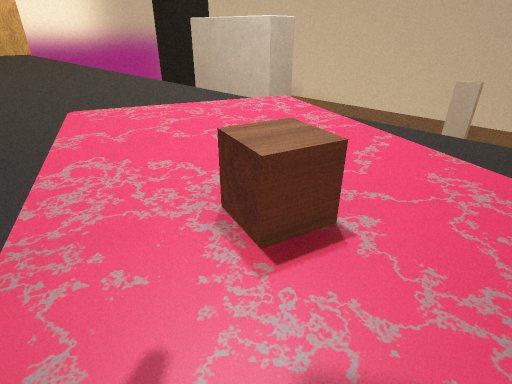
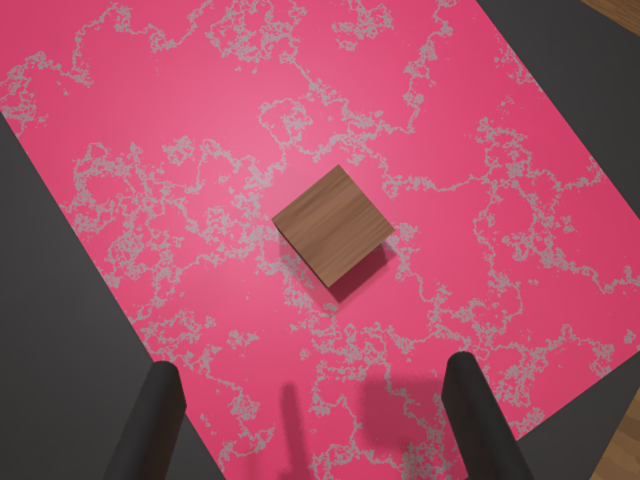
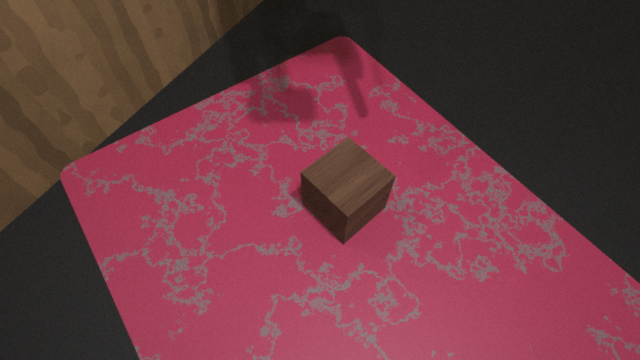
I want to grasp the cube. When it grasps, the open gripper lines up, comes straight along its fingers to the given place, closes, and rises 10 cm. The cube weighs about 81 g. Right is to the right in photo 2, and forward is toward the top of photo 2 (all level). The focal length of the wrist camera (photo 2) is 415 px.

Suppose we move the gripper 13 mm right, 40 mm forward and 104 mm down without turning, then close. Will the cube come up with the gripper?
No.

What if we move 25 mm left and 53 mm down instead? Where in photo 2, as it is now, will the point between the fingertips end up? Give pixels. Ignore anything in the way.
(254, 351)

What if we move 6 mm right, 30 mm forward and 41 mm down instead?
(329, 280)

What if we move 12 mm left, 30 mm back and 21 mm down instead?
(277, 455)

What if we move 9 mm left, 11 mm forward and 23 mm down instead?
(289, 332)
